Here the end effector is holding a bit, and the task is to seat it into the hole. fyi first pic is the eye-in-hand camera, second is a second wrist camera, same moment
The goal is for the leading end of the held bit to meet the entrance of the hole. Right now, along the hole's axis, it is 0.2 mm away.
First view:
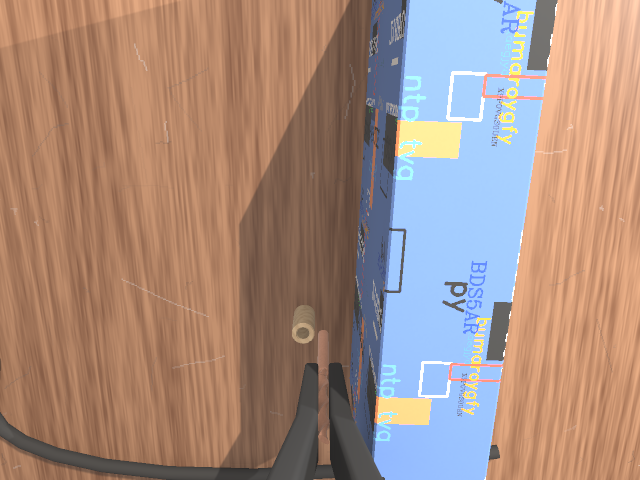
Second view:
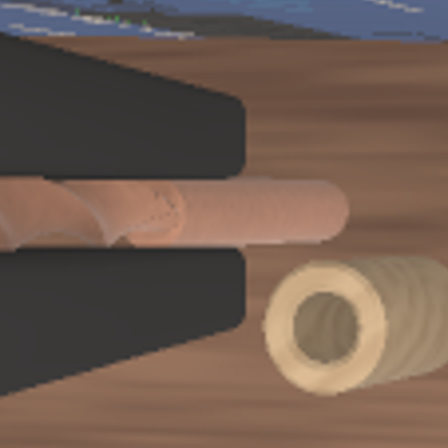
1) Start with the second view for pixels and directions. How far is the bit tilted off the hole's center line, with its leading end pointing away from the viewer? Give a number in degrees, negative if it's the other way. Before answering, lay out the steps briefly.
If it were straight, the bit would be seen about 22° from end-on
It's seen about 20° from end-on
Its back end leans 22 - 20 = 2° toward the viewer, so its leading end points away from the viewer
So: 2

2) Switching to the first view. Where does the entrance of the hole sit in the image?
[303, 333]

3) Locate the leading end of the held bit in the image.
[323, 334]

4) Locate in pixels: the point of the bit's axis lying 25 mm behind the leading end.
[323, 367]

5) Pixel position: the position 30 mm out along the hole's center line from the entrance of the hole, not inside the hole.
[300, 372]

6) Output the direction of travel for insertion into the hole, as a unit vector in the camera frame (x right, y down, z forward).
[0.00, -0.28, 0.96]

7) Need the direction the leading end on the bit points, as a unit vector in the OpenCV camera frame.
[0.00, -0.32, 0.95]

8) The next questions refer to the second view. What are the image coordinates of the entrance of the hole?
[322, 327]

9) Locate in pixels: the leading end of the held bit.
[322, 210]

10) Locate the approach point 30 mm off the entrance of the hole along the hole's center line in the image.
[122, 356]

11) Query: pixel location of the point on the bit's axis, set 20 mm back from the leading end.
[209, 212]

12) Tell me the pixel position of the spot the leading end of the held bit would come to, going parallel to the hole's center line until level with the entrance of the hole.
[323, 210]

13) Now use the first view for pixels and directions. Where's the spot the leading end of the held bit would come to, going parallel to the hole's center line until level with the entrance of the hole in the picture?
[323, 333]
